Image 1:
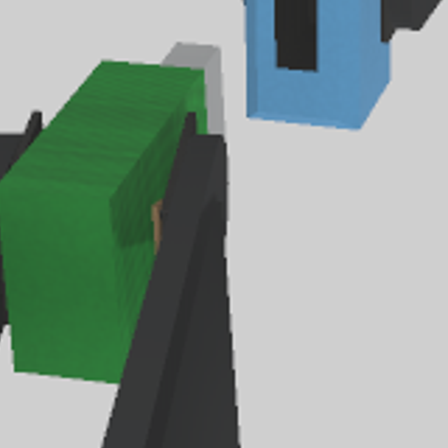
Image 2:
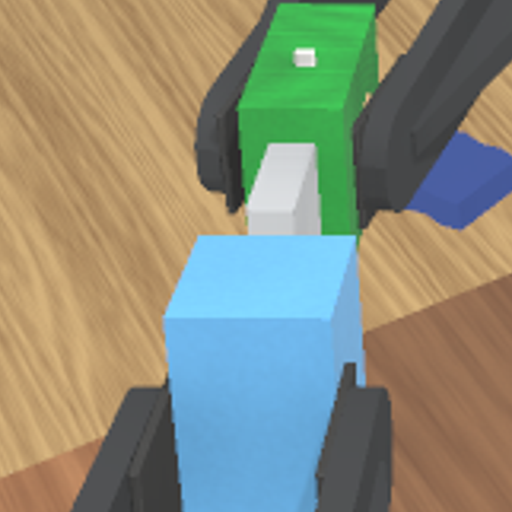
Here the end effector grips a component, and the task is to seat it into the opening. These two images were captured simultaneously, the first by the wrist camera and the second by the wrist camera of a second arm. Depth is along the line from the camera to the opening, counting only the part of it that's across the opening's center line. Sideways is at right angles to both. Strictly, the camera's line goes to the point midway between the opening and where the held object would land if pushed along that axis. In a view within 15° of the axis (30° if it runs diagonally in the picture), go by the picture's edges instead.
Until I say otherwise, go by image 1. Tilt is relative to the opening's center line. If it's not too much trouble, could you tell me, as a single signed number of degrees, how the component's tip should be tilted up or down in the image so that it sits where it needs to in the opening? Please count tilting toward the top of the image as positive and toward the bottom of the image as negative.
-2.9°
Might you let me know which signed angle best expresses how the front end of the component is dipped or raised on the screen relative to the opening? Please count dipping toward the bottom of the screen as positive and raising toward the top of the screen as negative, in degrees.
-2.9°
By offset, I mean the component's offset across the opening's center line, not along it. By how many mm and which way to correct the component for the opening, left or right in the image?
4.6 mm right
